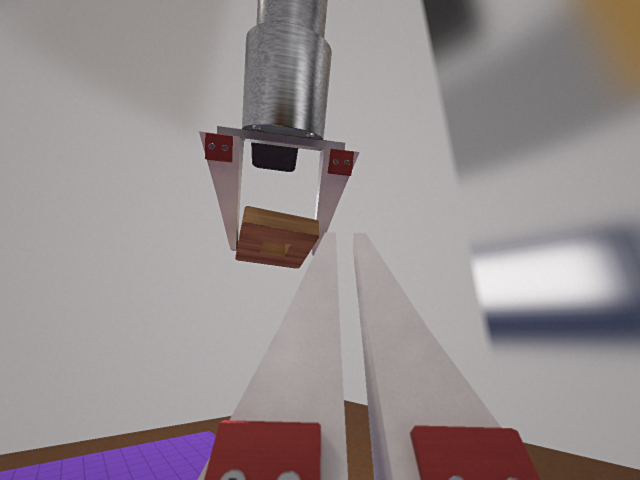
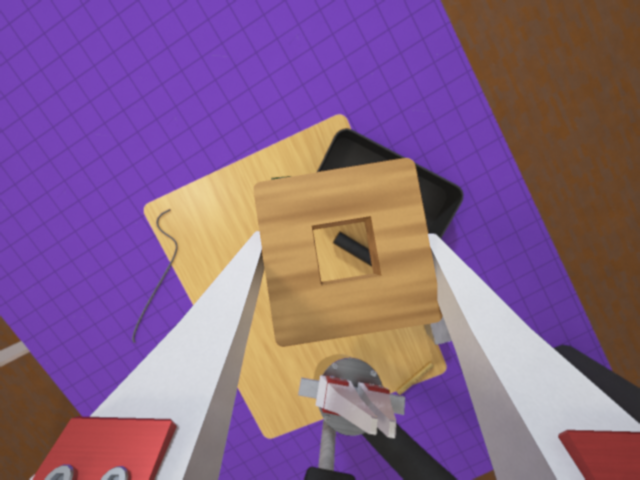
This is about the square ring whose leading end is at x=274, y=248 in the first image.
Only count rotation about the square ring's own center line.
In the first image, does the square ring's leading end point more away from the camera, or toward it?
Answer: Toward
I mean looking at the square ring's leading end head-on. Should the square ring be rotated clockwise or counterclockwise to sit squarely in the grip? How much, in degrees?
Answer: 10° counterclockwise
